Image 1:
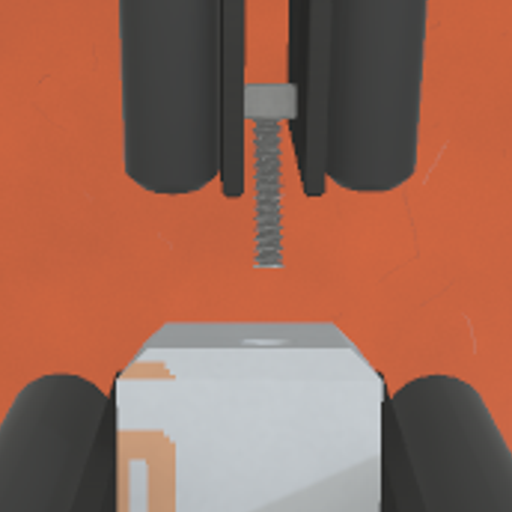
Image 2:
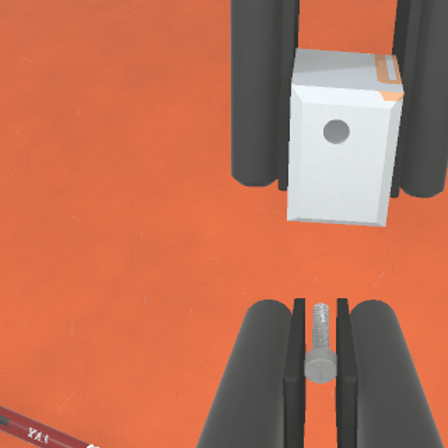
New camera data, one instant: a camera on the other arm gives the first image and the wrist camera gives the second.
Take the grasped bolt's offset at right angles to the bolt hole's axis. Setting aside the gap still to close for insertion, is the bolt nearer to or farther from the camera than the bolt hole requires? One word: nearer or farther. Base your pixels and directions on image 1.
farther
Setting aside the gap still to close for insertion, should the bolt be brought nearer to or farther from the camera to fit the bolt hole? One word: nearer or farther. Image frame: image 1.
nearer
